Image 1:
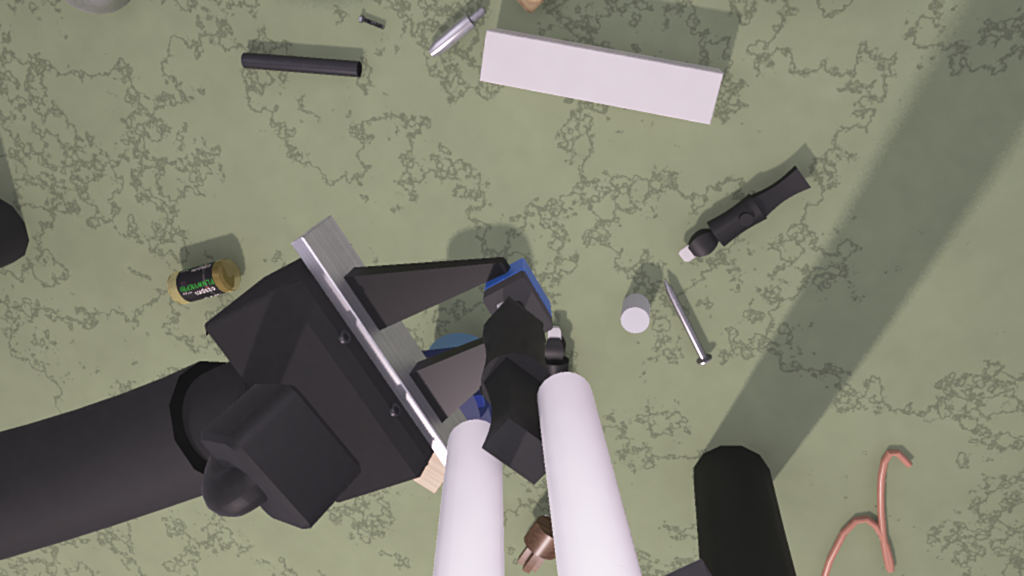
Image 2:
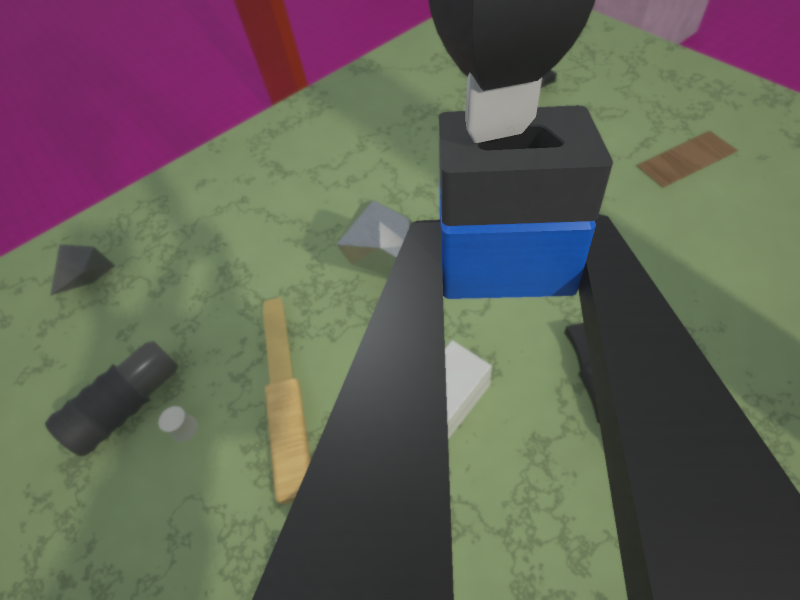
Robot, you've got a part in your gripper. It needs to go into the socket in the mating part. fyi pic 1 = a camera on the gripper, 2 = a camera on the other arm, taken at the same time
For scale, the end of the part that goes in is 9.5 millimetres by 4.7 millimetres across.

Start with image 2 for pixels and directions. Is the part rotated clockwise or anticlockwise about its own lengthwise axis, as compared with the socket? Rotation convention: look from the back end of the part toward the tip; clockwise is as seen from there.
Anticlockwise
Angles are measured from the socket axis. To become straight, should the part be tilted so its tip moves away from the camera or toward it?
It should be tilted so its tip moves away from the camera.
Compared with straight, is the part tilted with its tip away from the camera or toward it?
It's tilted with its tip toward the camera.
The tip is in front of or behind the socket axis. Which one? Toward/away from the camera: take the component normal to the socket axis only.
In front
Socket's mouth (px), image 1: [518, 313]
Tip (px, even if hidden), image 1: [512, 306]
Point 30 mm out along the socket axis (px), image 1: [517, 350]
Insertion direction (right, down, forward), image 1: [0.01, -0.32, 0.95]
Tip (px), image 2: [493, 132]
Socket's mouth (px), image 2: [518, 136]
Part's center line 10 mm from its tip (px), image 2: [501, 52]
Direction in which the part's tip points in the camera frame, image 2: [0.04, 0.71, 0.71]
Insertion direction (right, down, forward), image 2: [0.07, 0.68, 0.73]
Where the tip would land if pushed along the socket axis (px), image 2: [492, 138]
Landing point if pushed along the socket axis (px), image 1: [512, 305]
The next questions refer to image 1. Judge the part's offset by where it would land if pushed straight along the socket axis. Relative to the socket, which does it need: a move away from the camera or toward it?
away
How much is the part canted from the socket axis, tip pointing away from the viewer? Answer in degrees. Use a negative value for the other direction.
-0.4
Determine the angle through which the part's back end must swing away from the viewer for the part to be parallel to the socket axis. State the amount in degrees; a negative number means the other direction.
-0.4
